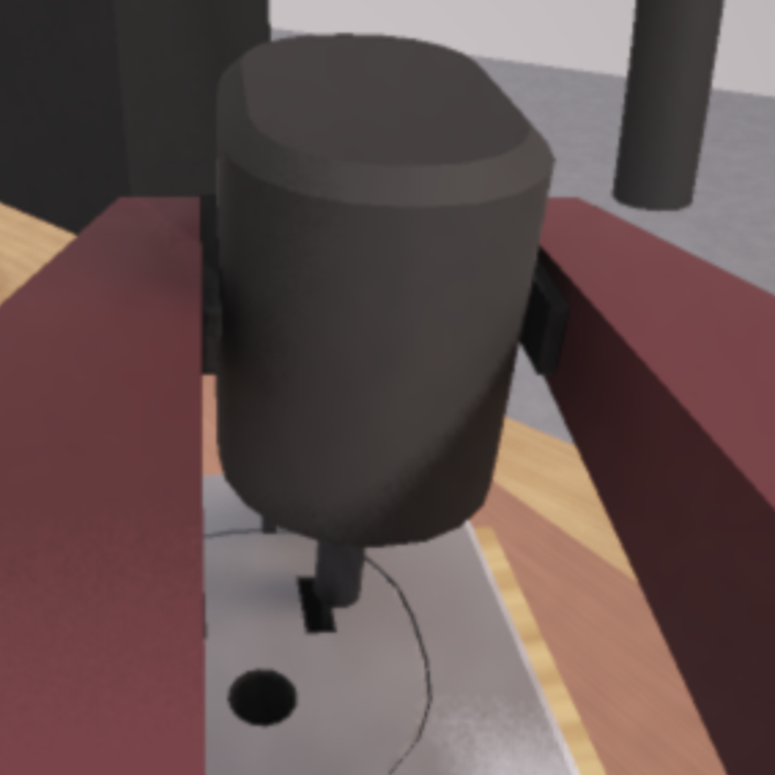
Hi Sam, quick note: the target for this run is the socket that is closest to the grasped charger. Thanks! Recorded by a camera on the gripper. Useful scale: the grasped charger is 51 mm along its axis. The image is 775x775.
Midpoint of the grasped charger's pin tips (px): (329, 550)
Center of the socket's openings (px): (257, 646)
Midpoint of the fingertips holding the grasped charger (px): (345, 222)
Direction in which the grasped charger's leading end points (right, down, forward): [0.00, 0.88, 0.48]
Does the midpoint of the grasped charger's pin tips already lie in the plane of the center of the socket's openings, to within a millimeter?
Yes
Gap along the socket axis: 0.7 mm
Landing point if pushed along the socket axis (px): (329, 555)
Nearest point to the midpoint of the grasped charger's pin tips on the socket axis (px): (257, 640)
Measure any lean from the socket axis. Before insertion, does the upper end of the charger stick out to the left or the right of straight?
right
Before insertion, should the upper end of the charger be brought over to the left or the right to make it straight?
left
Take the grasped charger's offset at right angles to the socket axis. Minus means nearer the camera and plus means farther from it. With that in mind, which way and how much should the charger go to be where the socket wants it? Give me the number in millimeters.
-12.8 mm
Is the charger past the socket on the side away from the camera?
Yes
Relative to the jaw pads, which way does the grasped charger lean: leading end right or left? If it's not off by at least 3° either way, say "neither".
neither
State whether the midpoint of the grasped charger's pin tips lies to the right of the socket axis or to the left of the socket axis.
Right
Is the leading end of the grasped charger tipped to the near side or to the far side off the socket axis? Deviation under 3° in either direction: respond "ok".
Far side
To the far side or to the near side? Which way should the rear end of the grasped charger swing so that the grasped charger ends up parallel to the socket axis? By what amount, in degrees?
4° to the far side
